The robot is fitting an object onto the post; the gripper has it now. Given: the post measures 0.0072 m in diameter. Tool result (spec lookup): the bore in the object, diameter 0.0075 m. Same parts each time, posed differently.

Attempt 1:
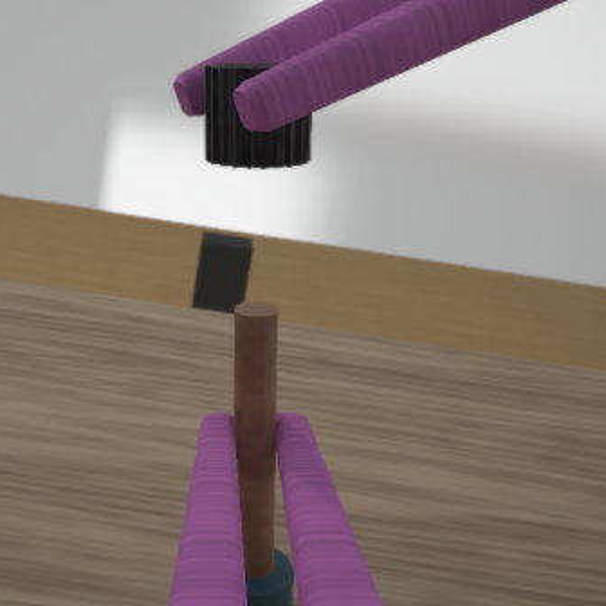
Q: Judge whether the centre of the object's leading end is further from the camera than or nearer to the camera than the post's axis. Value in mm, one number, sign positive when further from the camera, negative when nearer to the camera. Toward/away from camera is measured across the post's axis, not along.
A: 0.0
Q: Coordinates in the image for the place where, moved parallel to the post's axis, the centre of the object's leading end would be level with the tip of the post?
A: [256, 309]
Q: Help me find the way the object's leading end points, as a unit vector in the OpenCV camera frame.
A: [0.01, 0.97, 0.25]
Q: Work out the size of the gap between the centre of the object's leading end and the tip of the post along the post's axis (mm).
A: 24.6

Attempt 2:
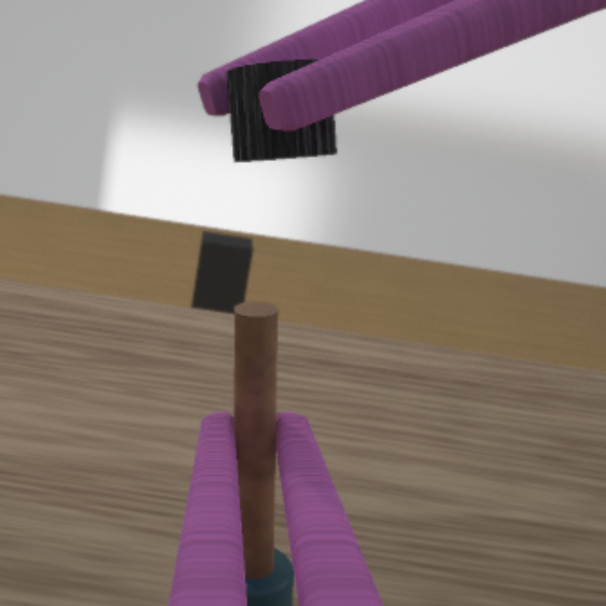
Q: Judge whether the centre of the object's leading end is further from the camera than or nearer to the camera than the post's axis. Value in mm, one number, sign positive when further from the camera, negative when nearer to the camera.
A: 3.1
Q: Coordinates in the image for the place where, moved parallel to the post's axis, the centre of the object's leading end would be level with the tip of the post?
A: [282, 303]
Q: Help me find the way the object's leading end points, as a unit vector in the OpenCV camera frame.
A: [0.08, 0.99, 0.10]
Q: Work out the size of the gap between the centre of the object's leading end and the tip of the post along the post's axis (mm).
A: 24.4

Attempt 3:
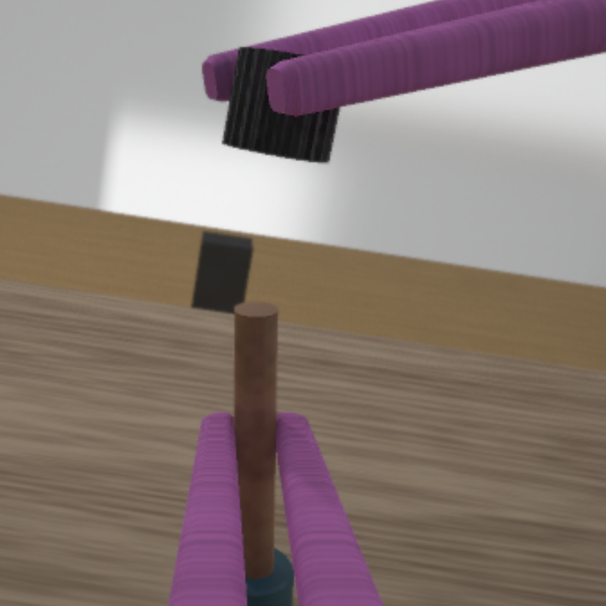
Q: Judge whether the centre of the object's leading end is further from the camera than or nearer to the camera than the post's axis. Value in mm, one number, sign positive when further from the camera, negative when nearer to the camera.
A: -3.1
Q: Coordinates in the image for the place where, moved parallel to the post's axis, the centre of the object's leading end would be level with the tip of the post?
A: [272, 316]
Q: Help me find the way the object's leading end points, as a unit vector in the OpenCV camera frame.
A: [-0.17, 0.97, 0.17]
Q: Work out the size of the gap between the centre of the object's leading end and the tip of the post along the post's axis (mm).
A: 26.2

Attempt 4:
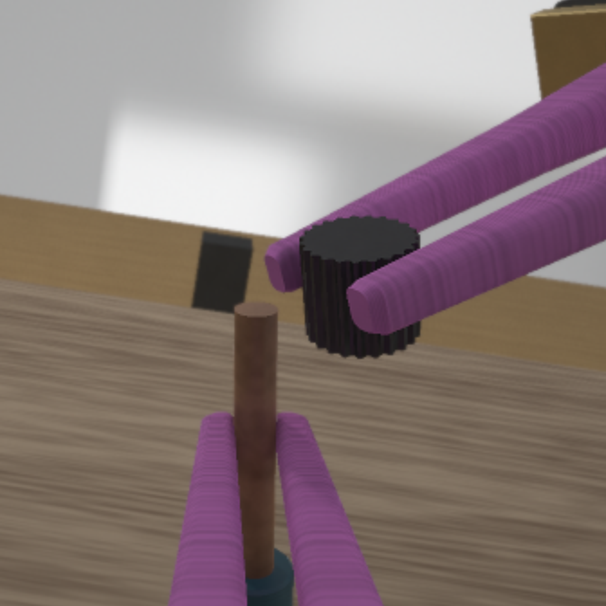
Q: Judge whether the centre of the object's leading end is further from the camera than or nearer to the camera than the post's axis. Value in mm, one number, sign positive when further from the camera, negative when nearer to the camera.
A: -12.6
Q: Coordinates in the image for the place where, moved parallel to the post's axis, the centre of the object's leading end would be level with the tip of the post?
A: [361, 343]
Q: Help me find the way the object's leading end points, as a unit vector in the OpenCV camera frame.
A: [0.12, 0.92, 0.38]
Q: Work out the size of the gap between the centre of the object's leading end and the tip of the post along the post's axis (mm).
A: 2.2

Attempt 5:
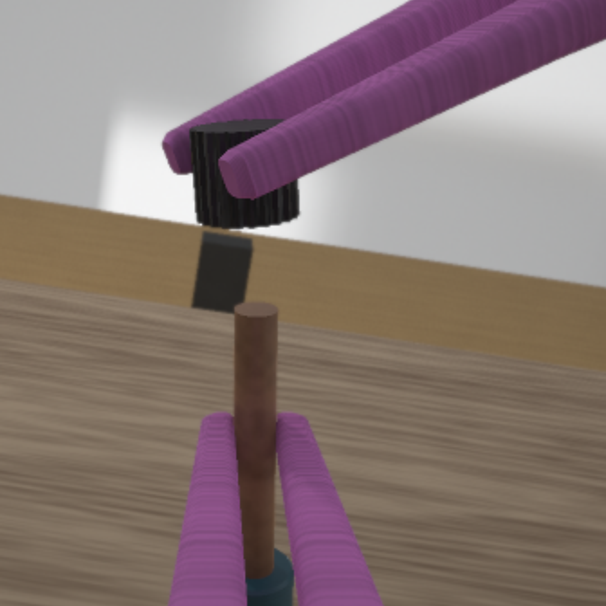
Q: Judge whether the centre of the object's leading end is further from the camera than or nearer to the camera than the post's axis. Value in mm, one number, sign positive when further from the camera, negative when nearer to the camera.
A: -0.7
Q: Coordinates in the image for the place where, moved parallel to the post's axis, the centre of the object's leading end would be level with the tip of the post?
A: [247, 310]
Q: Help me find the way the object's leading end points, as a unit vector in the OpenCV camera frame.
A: [0.07, 0.97, 0.24]
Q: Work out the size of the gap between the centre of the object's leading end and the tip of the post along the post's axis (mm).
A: 15.7

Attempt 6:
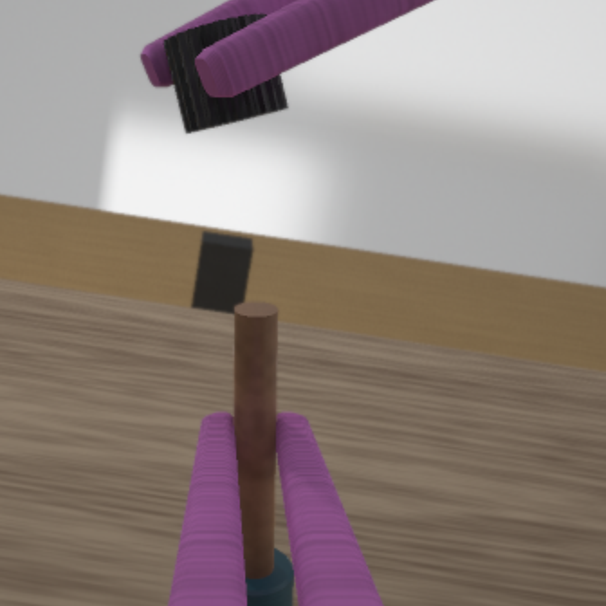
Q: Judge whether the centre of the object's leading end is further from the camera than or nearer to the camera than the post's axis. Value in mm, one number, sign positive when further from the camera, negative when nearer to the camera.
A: 1.2
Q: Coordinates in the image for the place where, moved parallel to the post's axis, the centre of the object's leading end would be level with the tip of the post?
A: [236, 306]
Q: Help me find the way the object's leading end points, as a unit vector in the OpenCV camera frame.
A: [0.24, 0.96, 0.11]
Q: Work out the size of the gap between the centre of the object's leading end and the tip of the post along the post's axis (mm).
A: 30.5

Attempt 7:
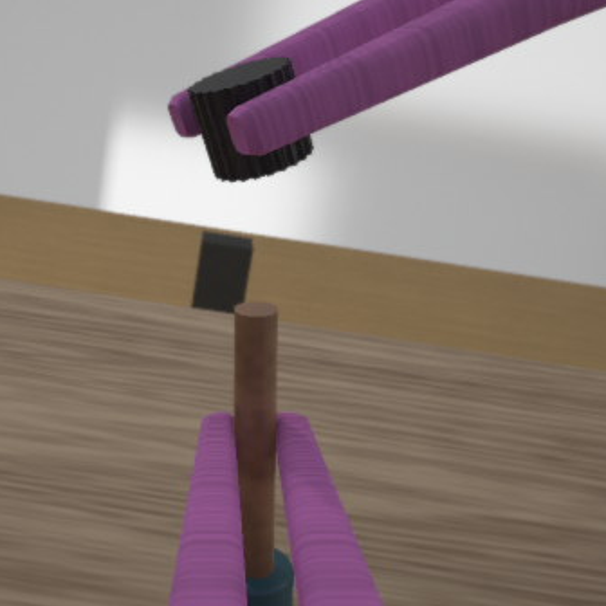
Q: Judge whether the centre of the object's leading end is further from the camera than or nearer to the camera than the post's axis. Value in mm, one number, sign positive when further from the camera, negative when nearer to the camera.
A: 2.9
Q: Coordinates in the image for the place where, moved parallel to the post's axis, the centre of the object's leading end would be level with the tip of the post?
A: [261, 303]
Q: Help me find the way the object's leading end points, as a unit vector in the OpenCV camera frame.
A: [0.30, 0.89, 0.35]
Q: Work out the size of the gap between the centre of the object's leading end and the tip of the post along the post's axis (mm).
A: 23.9

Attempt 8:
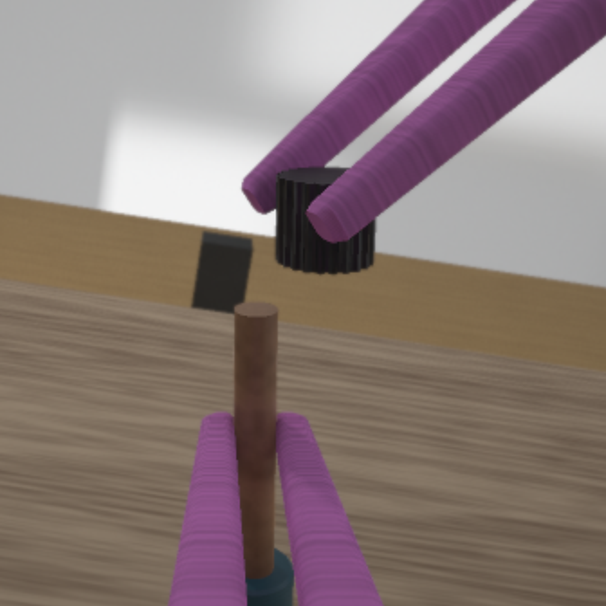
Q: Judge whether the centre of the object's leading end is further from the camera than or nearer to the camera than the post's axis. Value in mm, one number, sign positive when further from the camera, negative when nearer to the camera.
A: 6.6
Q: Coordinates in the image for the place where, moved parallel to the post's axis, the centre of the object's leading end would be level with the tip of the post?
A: [322, 297]
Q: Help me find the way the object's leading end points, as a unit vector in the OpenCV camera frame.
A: [0.01, 0.97, 0.25]
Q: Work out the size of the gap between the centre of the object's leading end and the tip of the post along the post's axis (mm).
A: 6.7
